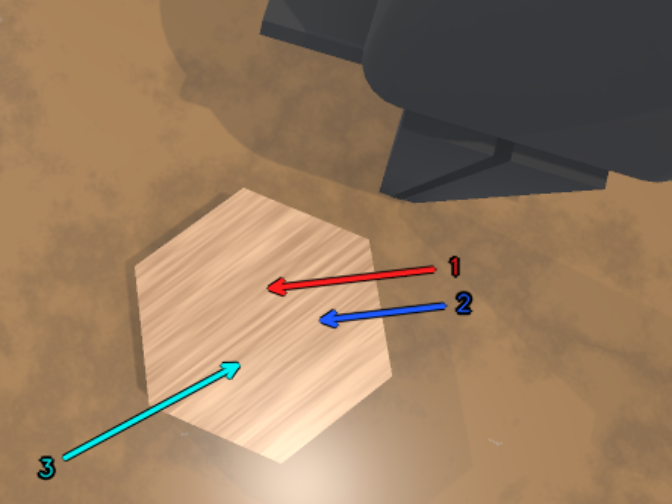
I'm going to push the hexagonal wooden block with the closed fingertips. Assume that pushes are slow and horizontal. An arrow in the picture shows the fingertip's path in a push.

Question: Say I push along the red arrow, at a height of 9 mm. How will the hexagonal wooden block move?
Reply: It slides, and turns counterclockwise by about 20° (seen from above).
